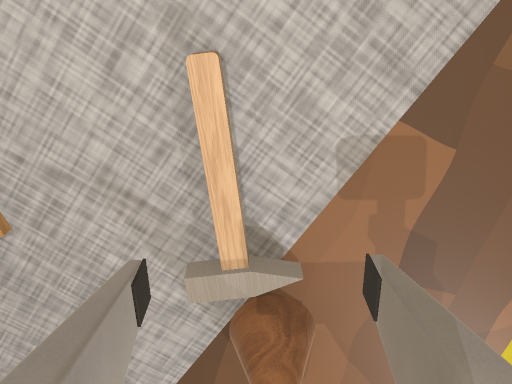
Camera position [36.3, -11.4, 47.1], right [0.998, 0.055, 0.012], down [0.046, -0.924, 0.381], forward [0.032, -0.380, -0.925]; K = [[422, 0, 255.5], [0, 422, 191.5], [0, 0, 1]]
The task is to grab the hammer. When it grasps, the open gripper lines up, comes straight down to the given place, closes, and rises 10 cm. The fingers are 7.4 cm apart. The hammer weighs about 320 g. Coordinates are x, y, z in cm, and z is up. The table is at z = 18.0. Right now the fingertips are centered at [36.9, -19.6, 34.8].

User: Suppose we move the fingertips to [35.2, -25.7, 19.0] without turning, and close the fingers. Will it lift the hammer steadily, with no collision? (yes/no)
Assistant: yes

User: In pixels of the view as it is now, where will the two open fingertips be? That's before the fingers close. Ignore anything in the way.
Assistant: [176, 225] and [276, 223]

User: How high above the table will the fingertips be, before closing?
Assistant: 1.0 cm
